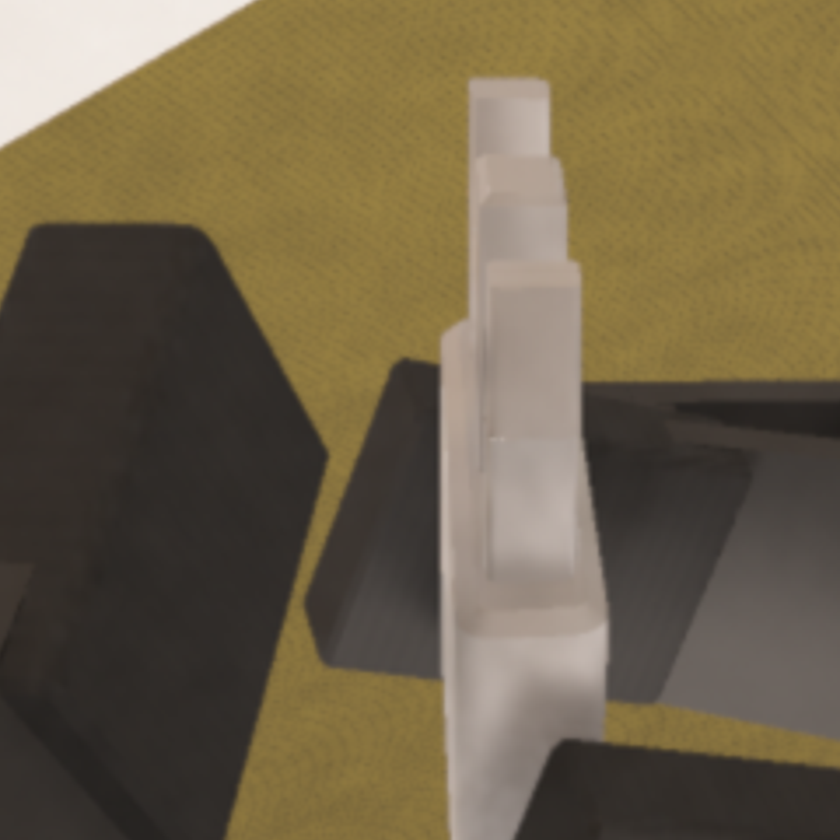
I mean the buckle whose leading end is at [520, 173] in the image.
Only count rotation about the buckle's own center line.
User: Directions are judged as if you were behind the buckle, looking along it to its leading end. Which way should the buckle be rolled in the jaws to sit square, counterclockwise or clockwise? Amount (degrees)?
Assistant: clockwise, 10 degrees
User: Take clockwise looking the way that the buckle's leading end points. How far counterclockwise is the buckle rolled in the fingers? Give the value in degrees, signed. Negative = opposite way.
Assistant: 10
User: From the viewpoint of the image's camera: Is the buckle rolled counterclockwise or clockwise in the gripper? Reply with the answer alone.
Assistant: clockwise
